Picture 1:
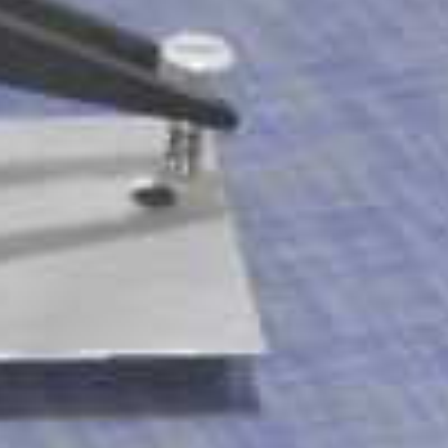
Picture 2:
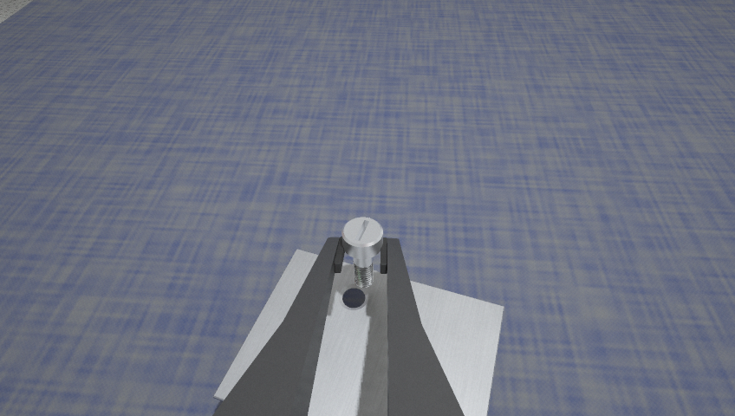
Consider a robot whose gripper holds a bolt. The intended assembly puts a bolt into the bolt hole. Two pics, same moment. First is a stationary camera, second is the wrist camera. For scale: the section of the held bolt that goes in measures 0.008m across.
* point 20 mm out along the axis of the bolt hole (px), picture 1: [158, 110]
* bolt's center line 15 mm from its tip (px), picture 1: [189, 112]
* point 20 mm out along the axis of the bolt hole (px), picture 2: [351, 269]
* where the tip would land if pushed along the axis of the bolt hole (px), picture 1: [180, 199]
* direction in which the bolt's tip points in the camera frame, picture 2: [0.01, 0.73, 0.69]
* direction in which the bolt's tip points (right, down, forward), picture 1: [-0.11, 0.93, 0.36]
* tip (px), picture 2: [363, 280]
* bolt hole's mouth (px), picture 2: [353, 296]
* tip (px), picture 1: [181, 175]
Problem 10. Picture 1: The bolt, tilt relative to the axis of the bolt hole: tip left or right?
left
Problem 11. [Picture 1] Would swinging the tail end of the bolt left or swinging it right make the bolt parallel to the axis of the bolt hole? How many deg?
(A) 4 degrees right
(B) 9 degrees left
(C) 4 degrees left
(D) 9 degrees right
C
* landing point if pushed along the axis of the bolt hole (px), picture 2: [364, 288]
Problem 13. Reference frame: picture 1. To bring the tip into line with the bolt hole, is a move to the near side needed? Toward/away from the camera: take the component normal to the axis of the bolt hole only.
no
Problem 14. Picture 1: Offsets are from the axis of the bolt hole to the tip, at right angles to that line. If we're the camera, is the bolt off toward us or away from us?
toward us
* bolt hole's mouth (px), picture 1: [154, 193]
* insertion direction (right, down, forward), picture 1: [-0.04, 0.92, 0.39]
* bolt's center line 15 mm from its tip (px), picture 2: [363, 256]
